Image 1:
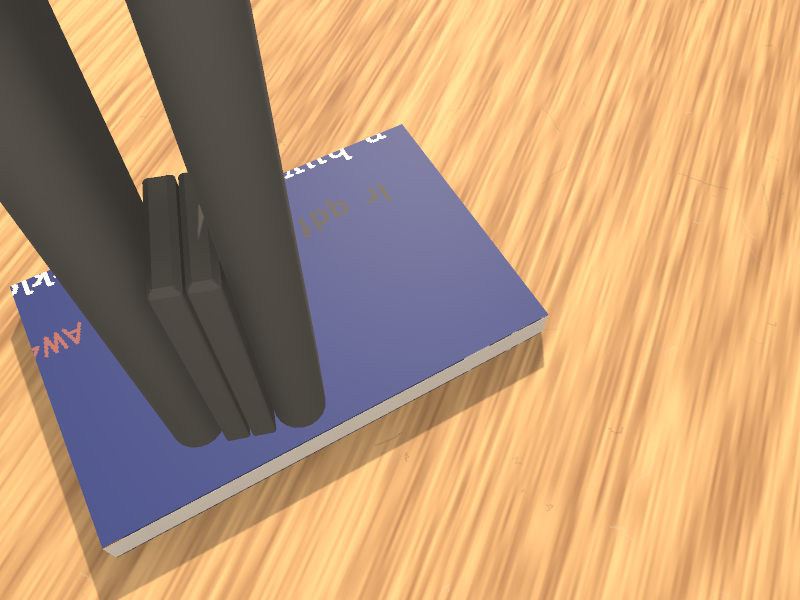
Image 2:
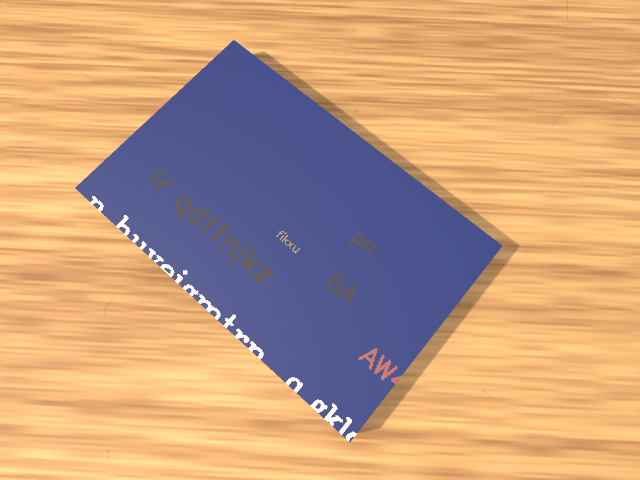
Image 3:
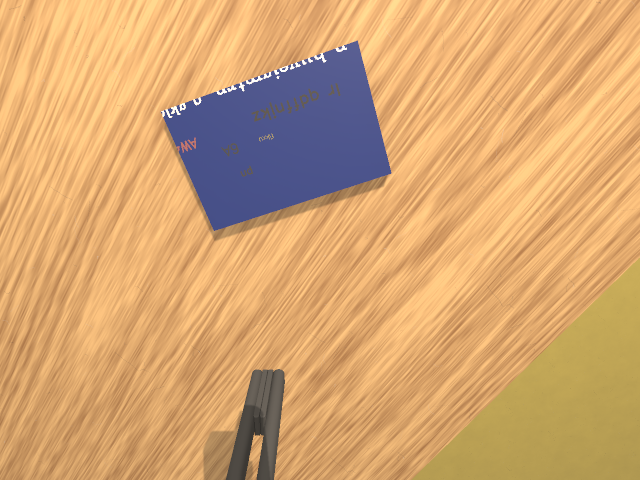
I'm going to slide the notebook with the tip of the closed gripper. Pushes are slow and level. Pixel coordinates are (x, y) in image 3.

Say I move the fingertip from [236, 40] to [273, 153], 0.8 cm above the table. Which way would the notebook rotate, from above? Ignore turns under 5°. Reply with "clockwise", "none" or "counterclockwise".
counterclockwise
